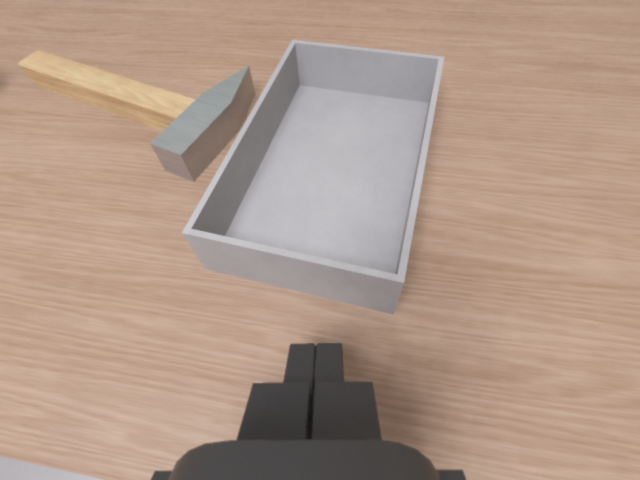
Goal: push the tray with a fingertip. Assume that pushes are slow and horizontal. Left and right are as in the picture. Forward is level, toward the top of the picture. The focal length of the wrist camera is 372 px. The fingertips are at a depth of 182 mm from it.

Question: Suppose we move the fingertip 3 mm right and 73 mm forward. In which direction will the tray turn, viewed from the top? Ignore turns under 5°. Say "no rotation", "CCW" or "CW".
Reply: no rotation
